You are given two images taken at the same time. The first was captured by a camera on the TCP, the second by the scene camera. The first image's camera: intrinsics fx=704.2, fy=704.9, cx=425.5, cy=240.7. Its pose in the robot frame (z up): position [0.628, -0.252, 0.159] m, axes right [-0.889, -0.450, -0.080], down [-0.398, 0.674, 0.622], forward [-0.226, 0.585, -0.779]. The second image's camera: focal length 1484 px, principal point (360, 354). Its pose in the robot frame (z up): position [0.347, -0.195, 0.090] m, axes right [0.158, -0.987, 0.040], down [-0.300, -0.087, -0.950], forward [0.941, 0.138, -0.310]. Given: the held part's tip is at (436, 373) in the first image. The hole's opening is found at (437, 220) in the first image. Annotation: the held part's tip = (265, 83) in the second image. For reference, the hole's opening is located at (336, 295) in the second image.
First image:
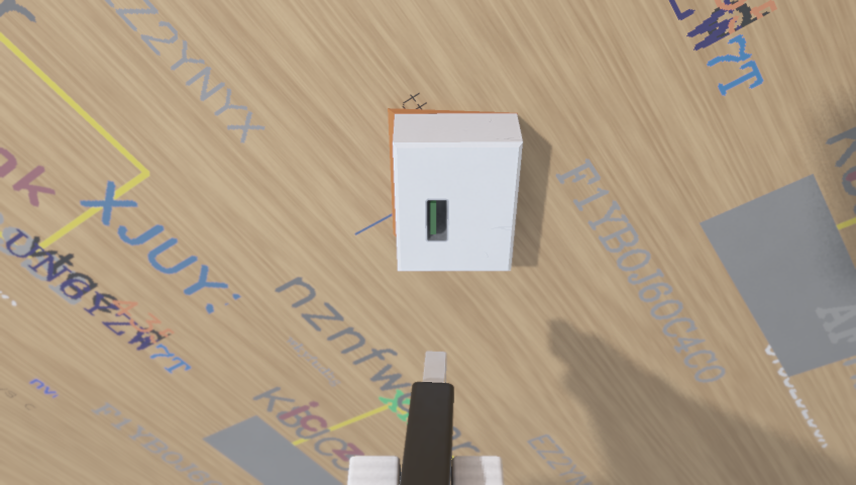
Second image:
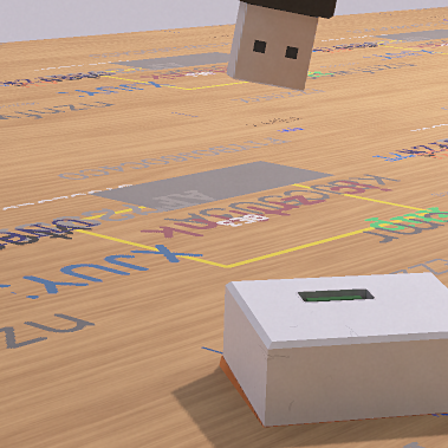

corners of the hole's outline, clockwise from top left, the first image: (426, 199), (447, 199), (447, 240), (426, 240)
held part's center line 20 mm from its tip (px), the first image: (430, 439)
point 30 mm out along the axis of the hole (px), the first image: (438, 305)
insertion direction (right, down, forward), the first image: [0.00, -0.62, 0.78]
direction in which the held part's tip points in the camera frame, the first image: [0.07, -0.48, 0.88]
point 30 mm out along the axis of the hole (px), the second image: (346, 123)
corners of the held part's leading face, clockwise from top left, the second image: (225, 74), (296, 87), (304, 92), (232, 79)
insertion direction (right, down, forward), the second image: [-0.07, 0.92, 0.38]
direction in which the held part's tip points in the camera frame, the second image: [-0.21, 0.94, 0.27]
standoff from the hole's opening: 36.5 mm
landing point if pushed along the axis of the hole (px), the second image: (256, 298)
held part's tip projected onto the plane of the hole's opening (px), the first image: (434, 263)
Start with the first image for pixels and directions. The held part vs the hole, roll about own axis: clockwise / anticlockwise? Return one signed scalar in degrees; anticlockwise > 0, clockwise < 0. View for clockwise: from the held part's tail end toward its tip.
0
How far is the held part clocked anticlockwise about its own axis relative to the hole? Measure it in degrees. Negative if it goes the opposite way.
0
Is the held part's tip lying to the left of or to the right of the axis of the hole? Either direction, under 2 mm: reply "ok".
ok
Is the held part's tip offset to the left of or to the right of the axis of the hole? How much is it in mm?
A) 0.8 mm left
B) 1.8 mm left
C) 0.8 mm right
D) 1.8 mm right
A
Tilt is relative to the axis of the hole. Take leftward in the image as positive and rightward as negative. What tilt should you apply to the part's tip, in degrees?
4°
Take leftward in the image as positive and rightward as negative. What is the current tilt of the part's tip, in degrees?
-4°
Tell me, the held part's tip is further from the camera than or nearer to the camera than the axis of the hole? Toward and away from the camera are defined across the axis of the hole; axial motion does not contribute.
further
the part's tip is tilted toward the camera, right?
no
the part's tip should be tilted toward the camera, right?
yes
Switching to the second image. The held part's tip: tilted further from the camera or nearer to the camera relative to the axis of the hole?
nearer
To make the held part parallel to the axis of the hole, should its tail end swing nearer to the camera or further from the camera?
nearer
